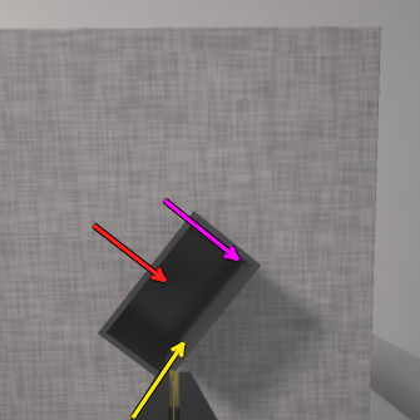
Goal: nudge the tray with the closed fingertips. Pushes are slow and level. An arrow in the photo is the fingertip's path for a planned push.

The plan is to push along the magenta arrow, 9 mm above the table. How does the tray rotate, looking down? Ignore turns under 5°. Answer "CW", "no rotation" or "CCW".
CW

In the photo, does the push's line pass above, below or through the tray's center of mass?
Above it

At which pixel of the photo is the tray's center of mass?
(178, 291)

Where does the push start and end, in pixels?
From (165, 201) to (236, 258)
